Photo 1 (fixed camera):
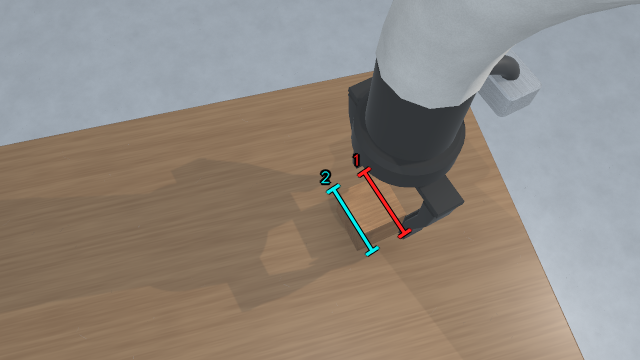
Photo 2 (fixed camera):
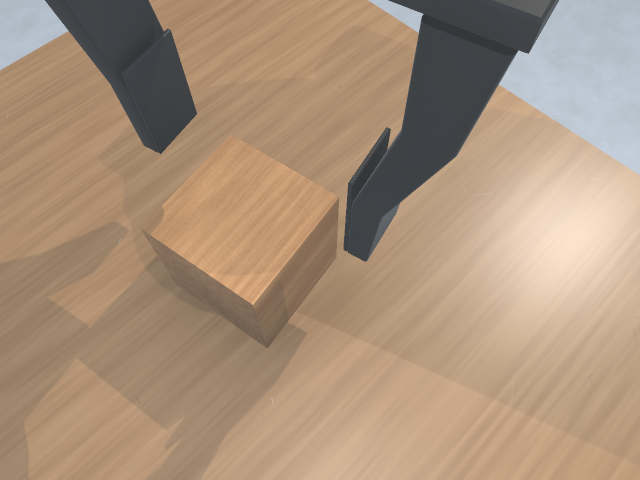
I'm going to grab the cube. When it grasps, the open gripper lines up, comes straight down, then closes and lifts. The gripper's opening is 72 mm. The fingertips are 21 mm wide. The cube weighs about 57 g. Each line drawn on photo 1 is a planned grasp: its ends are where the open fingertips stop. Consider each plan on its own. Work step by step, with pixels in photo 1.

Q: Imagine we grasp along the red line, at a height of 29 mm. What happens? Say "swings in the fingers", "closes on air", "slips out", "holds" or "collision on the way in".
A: Open fingertips: [364, 172] and [404, 233]
Way in: clear.
The fingers overlap it by 17 mm from their tips.
Width at the pads: 45 mm
Once gripped, the pads press on it head-on.
Weight: about 57 g
Center of mass: [369, 212], 17 mm horizontally from the middle of where it's gripped
The pads can hold that.
Answer: holds

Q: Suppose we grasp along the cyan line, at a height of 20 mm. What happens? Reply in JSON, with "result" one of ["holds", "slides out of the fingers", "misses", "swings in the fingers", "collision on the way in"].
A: Open fingertips: [333, 188] and [372, 251]
Way in: clear.
The fingers overlap it by 25 mm from their tips.
Width at the pads: 46 mm
Once gripped, the pads press on it head-on.
Weight: about 57 g
Center of mass: [369, 212], 18 mm horizontally from the middle of where it's gripped
The pads can hold that.
Answer: {"result": "holds"}
